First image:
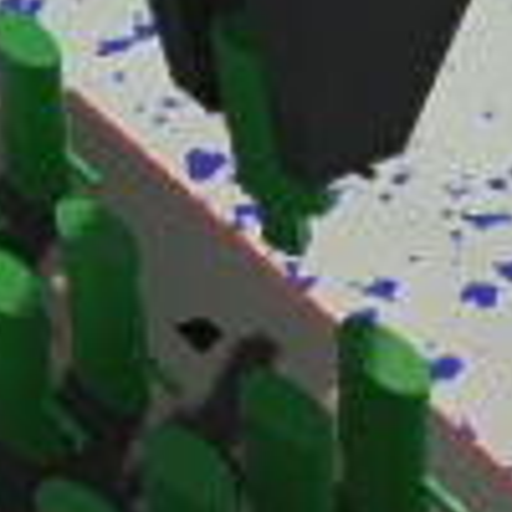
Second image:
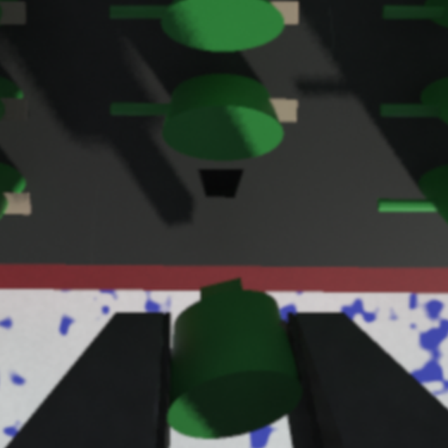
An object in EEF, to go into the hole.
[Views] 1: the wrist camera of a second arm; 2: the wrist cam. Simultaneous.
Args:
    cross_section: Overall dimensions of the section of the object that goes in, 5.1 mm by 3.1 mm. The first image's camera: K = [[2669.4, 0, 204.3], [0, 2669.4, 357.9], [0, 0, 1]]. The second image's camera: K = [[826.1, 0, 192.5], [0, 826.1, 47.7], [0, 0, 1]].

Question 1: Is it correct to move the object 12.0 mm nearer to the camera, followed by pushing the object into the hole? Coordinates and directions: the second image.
Not yet. Swing the object's back end 4 degrees further from the camera, pivoting on its tip. Twist it 14 degrees clockwise, as seen from its back end. Then make that move, and push it straight in.
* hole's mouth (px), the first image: (201, 333)
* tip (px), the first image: (290, 243)
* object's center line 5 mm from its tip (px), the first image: (285, 207)
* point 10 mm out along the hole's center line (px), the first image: (195, 261)
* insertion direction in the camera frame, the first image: [0.05, 0.71, 0.70]
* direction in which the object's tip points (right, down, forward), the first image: [0.13, 0.69, 0.71]
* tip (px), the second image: (223, 293)
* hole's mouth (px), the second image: (220, 183)
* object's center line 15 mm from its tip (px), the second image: (228, 345)
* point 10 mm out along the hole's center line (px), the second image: (221, 208)
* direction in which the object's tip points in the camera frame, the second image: [0.00, -0.05, 1.00]
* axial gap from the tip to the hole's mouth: 5.3 mm
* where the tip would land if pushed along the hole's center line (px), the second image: (222, 276)
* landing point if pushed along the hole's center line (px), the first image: (292, 281)
